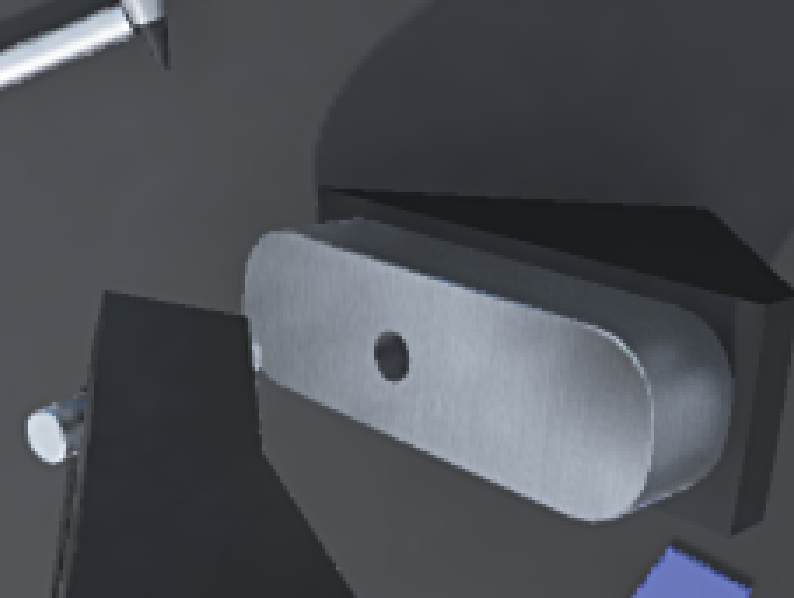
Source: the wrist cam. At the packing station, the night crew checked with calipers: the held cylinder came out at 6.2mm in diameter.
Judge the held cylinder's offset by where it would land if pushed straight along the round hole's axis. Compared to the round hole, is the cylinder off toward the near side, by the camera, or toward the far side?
Toward the far side, 1.7 mm.
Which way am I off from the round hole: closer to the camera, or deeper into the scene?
Deeper into the scene.
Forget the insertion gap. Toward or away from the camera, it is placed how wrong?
Too far away from the camera
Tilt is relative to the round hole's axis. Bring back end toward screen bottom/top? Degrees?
Toward screen top, 9.8°
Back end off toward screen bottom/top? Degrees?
Toward screen bottom, 9.8°
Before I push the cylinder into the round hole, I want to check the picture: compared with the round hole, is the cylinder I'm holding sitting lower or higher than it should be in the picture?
higher
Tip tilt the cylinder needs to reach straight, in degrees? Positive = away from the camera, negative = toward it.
-11.6°
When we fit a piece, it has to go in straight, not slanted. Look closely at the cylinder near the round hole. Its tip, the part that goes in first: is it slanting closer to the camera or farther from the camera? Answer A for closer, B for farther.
B
